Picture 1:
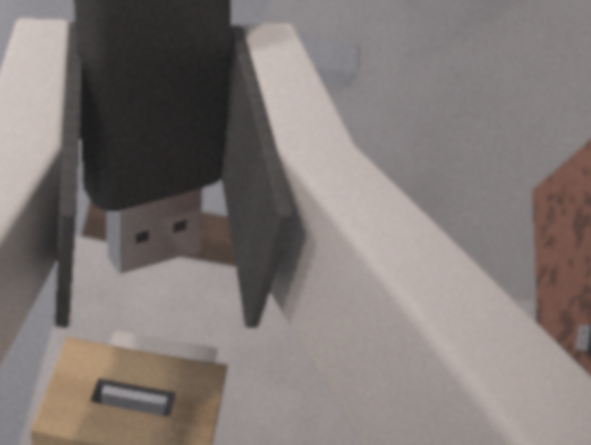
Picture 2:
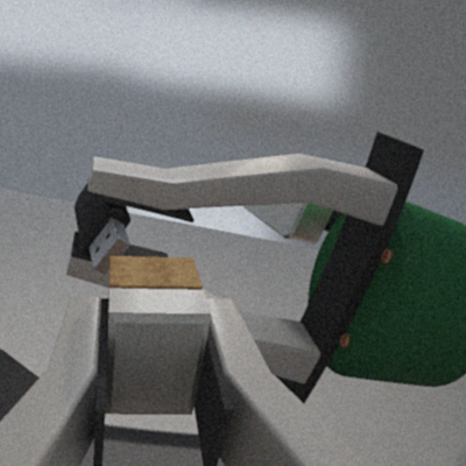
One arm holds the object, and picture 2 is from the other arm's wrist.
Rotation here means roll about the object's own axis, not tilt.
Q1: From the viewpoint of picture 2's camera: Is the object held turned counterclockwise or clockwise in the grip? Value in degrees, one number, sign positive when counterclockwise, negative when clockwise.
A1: -20

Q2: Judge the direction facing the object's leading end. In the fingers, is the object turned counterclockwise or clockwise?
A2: Clockwise

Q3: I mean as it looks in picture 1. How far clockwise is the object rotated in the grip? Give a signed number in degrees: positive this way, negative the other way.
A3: -20

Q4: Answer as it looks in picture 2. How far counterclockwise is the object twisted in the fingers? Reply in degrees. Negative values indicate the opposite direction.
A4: -20
